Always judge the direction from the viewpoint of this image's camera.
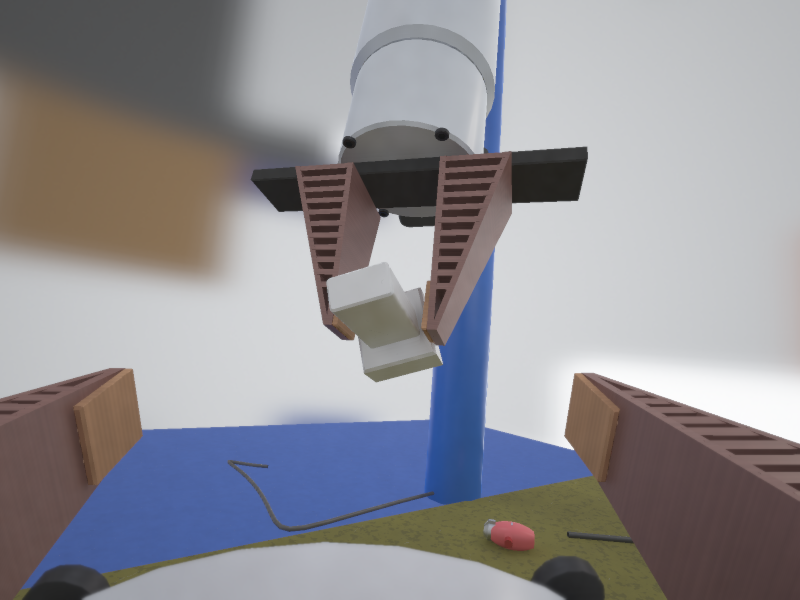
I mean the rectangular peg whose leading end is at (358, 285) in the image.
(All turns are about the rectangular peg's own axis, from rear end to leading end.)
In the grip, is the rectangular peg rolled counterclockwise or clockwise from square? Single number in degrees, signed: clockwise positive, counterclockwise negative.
-19

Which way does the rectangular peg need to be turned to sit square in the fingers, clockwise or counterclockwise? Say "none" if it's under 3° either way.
Clockwise
